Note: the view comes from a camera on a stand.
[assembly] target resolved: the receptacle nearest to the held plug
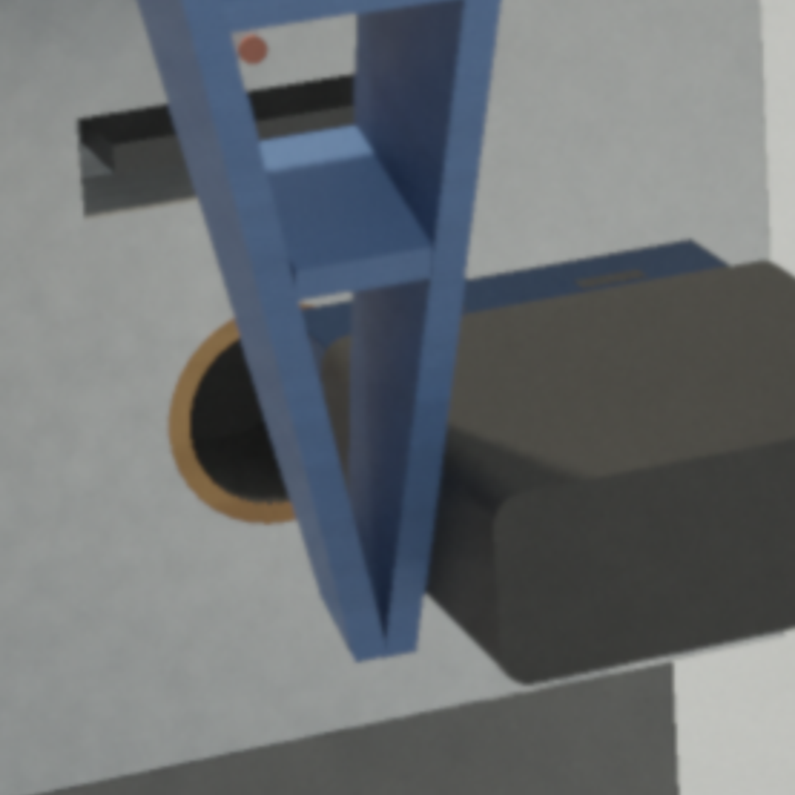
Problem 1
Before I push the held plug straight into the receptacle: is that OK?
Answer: Yes. It's lined up and straight, so guide it straight in.
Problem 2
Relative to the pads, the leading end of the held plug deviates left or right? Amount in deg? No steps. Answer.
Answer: 0 degrees
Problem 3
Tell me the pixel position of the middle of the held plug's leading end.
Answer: [494, 329]
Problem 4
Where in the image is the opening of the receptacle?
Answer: [258, 139]
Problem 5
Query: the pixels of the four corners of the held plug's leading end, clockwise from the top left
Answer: [284, 309], [691, 237], [696, 349], [293, 425]
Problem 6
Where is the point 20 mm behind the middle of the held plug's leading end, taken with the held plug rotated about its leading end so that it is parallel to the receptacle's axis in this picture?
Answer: [635, 443]
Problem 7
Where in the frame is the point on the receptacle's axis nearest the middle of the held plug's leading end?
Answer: [494, 329]
